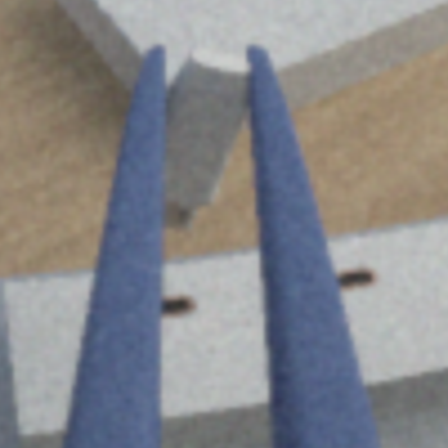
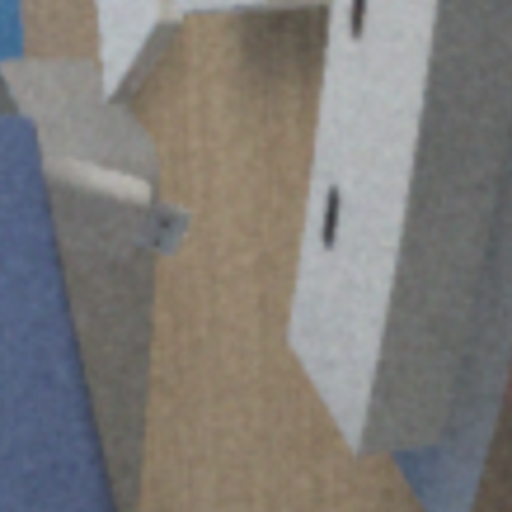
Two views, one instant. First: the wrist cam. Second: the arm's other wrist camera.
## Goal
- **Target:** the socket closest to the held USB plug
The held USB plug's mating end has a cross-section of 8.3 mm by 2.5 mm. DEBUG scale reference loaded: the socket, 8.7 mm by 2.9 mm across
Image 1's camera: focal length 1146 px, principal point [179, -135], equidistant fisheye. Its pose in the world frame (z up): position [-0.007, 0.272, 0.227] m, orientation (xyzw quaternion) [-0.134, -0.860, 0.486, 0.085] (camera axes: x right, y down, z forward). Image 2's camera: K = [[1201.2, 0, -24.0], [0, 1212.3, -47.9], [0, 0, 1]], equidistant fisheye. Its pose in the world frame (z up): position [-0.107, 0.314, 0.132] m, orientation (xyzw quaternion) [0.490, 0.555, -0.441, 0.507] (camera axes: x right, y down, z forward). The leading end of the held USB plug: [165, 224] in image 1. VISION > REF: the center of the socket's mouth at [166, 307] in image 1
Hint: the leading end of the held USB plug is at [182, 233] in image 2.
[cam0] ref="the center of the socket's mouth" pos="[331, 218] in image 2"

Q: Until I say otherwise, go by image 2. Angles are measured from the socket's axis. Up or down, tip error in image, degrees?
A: Down 18°
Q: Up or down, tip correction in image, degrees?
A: Up 18°
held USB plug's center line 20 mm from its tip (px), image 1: [199, 123]
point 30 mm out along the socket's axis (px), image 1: [168, 193]
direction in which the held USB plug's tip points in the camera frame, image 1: [-0.26, 0.91, 0.32]
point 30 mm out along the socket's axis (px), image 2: [137, 230]
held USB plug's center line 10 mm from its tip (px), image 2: [117, 215]
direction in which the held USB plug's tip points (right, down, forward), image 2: [0.95, 0.30, 0.03]
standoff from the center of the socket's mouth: 23.5 mm
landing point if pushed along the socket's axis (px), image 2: [332, 223]
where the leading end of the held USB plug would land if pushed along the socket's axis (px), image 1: [164, 311]
